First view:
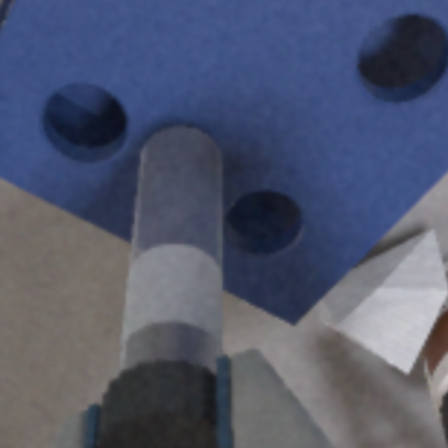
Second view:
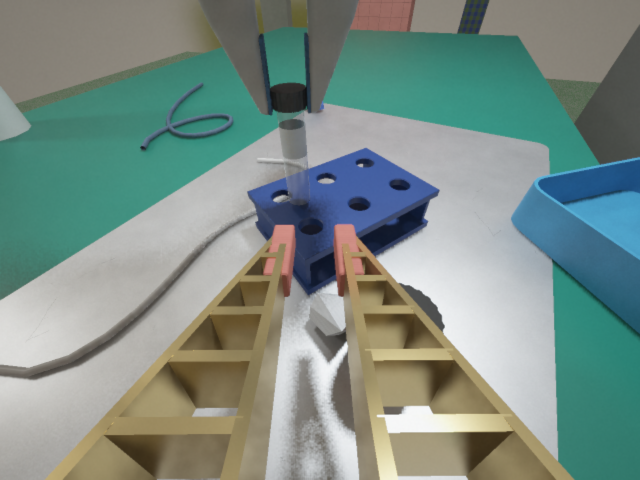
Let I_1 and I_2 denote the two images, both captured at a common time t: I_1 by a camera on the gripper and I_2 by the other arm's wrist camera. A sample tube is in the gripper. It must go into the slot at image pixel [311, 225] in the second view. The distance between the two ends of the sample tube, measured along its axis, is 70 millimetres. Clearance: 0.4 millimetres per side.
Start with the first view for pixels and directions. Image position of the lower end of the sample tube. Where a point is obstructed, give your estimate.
[181, 160]
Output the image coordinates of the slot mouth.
[263, 225]
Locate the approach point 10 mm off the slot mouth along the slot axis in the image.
[266, 257]
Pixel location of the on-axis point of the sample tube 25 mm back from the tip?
[177, 245]
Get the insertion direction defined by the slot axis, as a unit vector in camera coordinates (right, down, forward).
[0.01, -0.77, 0.64]
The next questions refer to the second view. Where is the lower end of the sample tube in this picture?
[299, 199]
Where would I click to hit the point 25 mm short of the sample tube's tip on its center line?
[296, 167]
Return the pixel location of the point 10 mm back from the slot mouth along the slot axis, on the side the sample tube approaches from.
[310, 213]
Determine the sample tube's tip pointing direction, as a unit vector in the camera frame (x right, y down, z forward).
[0.03, 0.70, 0.71]
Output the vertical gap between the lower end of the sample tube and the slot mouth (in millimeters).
3.9
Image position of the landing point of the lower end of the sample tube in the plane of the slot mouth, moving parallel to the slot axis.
[300, 204]
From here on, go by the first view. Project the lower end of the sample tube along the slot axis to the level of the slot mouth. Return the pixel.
[181, 148]
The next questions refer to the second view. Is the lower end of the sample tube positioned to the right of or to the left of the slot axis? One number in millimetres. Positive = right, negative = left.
-6.2
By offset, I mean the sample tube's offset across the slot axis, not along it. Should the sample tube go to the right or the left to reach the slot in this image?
The right
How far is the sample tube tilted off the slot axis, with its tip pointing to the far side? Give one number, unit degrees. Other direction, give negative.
-1
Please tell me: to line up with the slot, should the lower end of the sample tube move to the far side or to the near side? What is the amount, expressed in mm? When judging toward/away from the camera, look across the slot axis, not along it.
22.9 mm to the near side
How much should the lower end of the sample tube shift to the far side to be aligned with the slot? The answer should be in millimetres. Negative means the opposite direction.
-22.9
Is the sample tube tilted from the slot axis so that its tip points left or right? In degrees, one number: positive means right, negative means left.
1
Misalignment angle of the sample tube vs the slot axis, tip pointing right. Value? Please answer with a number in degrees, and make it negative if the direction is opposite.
1
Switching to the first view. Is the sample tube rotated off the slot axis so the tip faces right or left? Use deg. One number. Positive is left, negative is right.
-1
